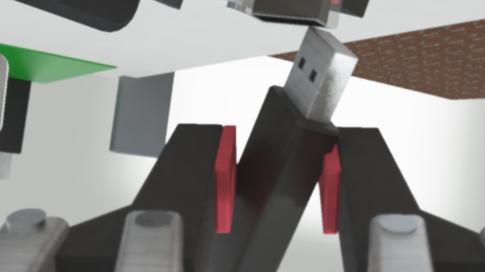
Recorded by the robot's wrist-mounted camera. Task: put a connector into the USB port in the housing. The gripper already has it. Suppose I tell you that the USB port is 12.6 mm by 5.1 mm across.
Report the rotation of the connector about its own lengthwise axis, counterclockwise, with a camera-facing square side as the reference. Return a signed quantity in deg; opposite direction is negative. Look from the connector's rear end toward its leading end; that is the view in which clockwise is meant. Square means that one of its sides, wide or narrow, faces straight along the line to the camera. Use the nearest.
-29
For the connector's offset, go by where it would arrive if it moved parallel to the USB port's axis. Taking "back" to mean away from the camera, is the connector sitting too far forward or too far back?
too far forward
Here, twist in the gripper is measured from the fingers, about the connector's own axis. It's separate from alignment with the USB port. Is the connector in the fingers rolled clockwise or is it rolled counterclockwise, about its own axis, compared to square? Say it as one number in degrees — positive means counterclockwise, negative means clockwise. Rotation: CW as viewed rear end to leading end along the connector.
-20
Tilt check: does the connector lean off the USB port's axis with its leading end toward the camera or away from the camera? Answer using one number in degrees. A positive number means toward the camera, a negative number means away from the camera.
+22
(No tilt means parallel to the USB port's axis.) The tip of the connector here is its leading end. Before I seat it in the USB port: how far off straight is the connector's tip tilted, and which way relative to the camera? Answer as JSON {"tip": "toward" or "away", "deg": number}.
{"tip": "toward", "deg": 22}
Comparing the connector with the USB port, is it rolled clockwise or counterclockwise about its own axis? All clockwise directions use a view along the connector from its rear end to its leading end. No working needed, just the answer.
Counterclockwise
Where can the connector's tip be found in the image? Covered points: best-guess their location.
(332, 41)
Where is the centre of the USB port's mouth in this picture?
(288, 21)
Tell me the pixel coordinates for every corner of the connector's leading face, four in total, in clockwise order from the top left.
(308, 24), (330, 32), (359, 58), (335, 51)
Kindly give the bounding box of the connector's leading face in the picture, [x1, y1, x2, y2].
[308, 24, 359, 58]
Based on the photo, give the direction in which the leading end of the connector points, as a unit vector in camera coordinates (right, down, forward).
[0.38, -0.86, -0.33]
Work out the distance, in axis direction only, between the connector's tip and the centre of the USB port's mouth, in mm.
3.4 mm
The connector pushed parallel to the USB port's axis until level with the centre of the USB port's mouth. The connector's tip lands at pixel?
(336, 20)
